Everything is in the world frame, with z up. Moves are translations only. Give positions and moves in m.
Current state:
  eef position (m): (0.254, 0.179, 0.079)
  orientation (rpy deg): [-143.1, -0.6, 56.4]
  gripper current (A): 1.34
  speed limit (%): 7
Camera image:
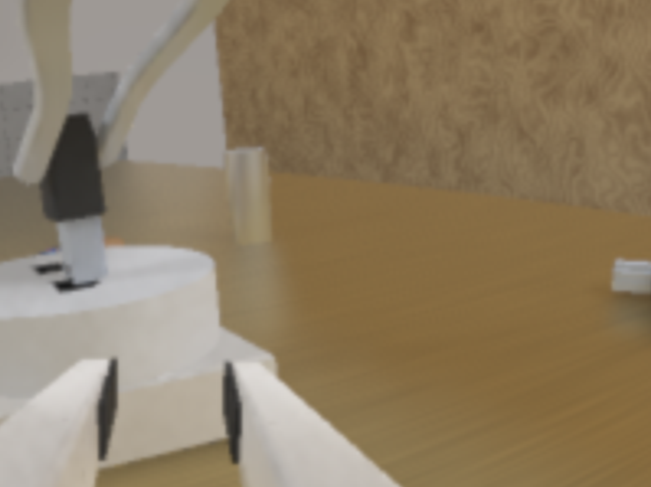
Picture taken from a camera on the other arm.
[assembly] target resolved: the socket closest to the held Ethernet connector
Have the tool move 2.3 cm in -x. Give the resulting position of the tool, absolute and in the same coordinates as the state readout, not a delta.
(0.231, 0.179, 0.079)

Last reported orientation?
[-143.1, -0.6, 56.4]
